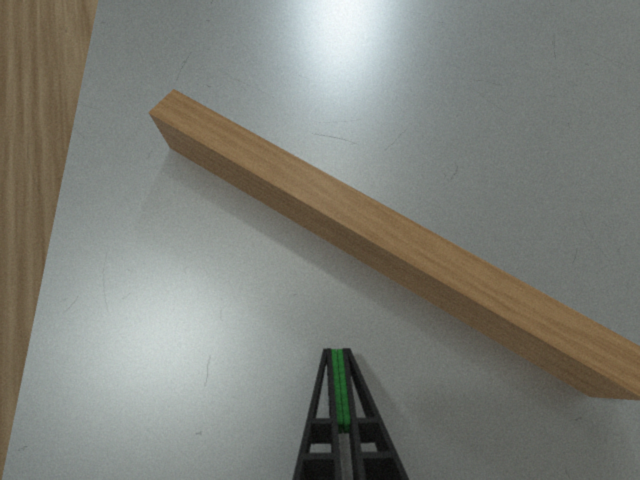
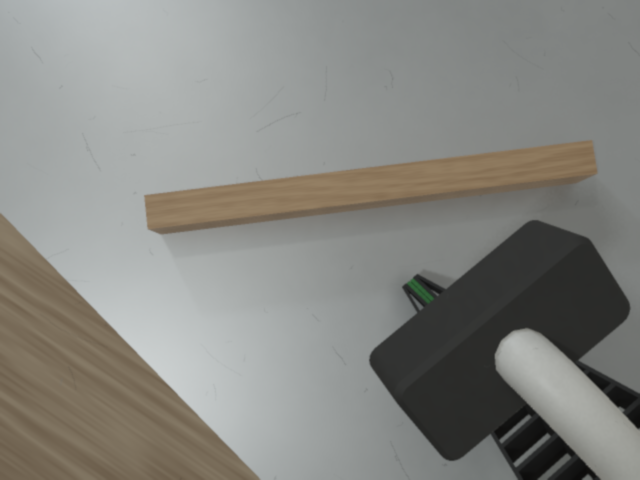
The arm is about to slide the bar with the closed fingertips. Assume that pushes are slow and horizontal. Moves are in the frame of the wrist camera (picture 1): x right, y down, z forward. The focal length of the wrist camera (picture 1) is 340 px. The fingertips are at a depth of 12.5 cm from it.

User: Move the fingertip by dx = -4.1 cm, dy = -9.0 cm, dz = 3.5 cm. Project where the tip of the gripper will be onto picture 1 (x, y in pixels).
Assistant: (245, 138)

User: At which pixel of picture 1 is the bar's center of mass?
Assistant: (366, 232)

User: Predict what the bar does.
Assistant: It slides, and turns clockwise by about 10° (seen from above).
